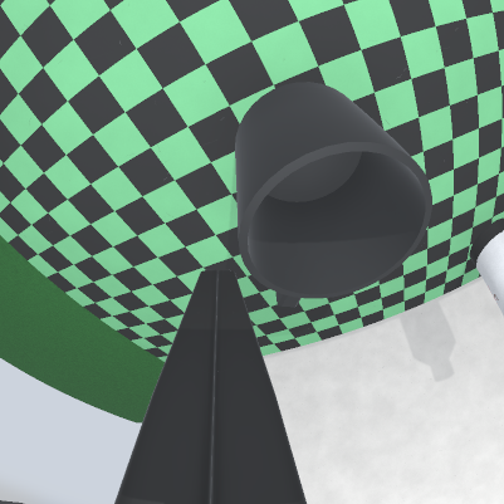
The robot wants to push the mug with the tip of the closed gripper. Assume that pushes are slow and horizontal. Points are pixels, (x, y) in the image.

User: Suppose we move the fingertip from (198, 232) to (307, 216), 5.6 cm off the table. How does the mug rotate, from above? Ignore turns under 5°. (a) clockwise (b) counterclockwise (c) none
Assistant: c
